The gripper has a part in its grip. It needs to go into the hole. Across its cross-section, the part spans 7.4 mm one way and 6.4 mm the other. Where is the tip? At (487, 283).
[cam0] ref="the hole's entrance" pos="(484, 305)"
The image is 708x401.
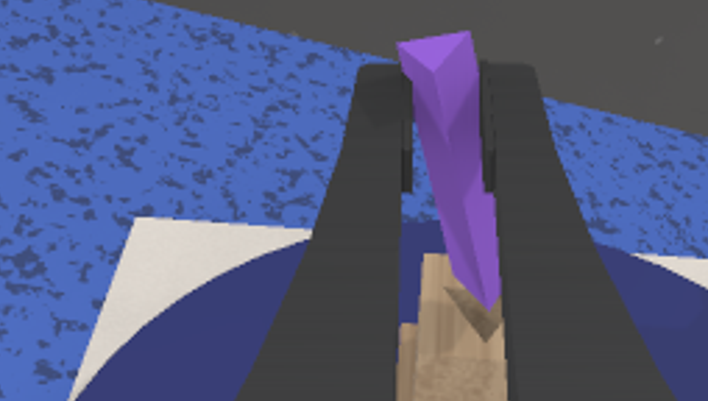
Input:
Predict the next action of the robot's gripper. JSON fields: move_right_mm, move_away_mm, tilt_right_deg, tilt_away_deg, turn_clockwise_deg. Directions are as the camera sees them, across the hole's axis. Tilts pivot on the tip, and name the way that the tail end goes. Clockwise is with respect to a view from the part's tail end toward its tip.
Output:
{"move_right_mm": 0.0, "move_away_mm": 0.0, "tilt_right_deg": 15, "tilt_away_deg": 2, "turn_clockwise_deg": 2}
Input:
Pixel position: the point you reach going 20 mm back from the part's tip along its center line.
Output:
(452, 134)
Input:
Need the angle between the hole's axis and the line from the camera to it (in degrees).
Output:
47
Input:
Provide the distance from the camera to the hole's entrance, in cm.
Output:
14.3 cm
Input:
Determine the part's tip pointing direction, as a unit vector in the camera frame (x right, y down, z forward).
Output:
[0.19, 0.88, 0.44]
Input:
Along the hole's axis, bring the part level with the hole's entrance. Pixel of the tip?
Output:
(484, 305)
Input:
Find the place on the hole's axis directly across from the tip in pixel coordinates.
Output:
(487, 283)
